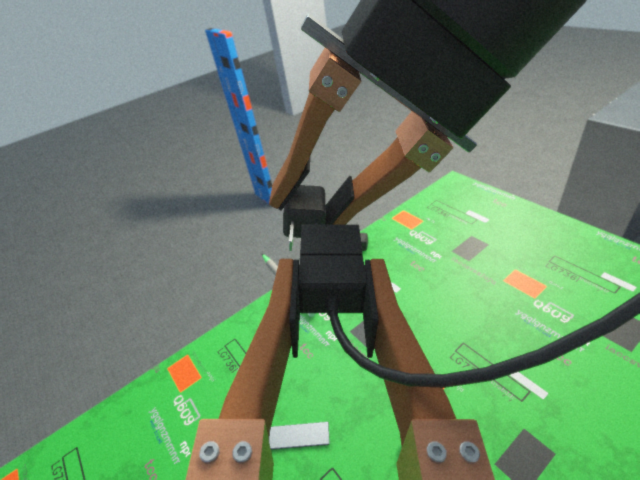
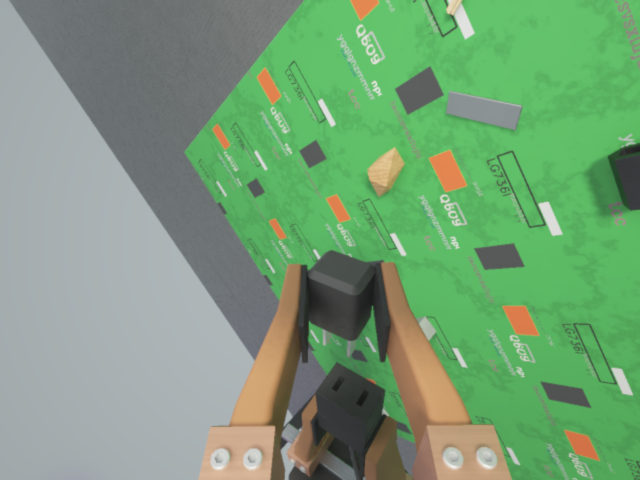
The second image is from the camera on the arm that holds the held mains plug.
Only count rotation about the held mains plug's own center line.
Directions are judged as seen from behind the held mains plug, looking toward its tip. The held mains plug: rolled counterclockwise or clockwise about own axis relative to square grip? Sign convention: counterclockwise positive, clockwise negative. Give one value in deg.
-30
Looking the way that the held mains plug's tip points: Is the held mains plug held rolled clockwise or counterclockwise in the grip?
clockwise
